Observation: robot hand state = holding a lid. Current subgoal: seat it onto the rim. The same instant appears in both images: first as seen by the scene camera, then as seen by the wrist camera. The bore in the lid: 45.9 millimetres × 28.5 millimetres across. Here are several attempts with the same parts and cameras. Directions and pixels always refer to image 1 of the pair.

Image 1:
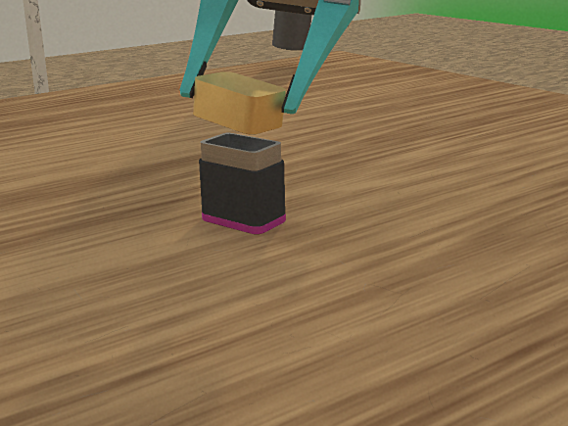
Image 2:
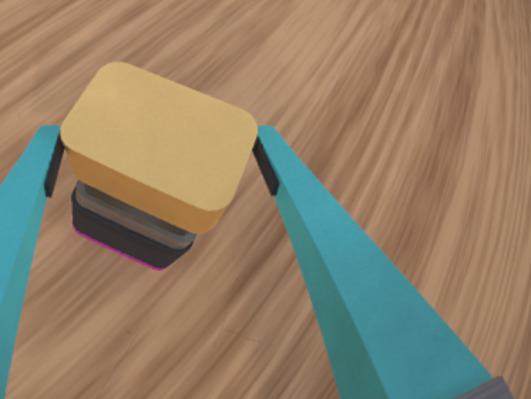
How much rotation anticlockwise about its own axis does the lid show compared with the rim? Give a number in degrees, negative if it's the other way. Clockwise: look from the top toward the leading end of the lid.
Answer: -3
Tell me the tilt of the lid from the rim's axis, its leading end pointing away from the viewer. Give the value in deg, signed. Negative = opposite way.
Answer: 3
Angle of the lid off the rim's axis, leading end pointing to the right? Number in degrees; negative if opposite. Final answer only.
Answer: -7
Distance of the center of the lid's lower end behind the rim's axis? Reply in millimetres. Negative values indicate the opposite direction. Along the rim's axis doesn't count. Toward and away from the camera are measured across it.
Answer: -1.9
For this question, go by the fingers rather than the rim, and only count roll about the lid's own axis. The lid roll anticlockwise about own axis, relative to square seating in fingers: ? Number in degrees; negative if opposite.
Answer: -26
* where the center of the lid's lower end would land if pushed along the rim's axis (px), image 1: (238, 143)

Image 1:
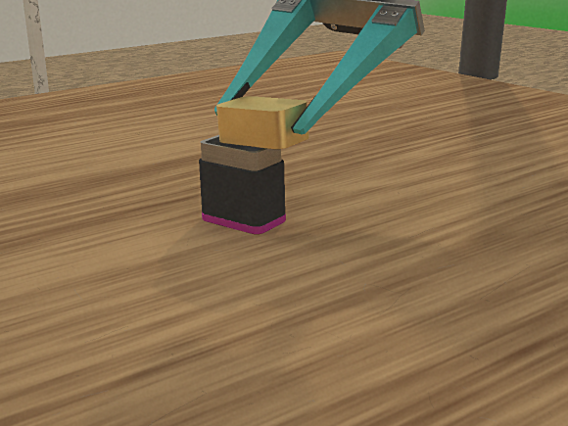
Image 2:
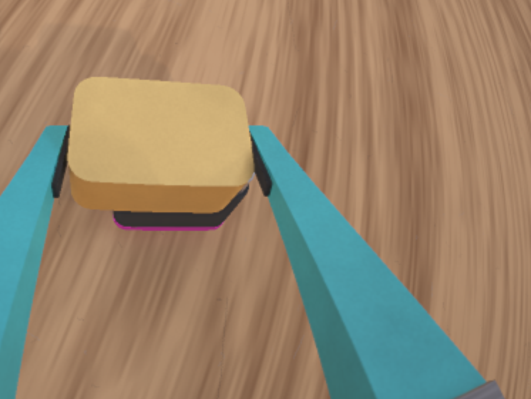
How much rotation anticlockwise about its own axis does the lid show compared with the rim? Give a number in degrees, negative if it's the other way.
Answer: 0
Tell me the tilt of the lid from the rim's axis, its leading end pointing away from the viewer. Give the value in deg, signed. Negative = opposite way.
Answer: -2
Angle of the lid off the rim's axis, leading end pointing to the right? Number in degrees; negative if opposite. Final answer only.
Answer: 2
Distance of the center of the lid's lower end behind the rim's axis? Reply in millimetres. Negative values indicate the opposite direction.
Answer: -1.5
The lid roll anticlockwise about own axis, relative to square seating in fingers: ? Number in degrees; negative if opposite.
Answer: 0
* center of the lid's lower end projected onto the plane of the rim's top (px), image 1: (264, 142)
